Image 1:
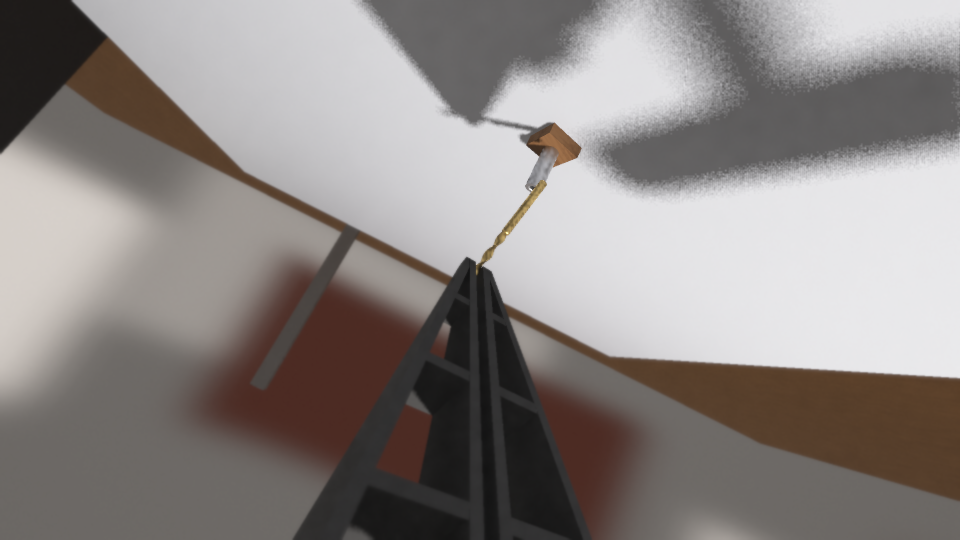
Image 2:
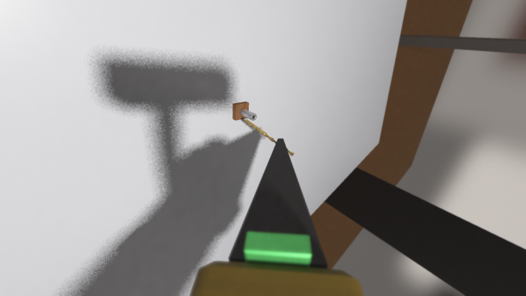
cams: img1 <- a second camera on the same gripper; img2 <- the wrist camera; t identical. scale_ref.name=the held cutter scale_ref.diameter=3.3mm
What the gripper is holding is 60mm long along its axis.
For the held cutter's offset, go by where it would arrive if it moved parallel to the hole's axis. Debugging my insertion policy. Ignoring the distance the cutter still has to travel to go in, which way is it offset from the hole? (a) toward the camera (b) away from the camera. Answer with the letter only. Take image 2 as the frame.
a
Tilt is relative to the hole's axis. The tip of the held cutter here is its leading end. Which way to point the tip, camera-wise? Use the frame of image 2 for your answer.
Away from the camera.
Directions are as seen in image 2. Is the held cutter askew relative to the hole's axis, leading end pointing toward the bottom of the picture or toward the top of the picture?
Up
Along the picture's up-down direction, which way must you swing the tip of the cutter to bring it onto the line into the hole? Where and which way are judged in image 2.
Downward
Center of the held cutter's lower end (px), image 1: (543, 182)
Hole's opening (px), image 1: (532, 188)
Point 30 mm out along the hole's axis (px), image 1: (503, 250)
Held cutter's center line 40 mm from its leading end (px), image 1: (484, 259)
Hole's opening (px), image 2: (253, 117)
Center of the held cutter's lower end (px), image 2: (246, 120)
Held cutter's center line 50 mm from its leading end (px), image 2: (284, 148)
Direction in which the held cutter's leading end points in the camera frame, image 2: [-0.67, -0.53, 0.52]
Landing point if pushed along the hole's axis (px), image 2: (246, 120)
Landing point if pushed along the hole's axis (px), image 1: (544, 181)
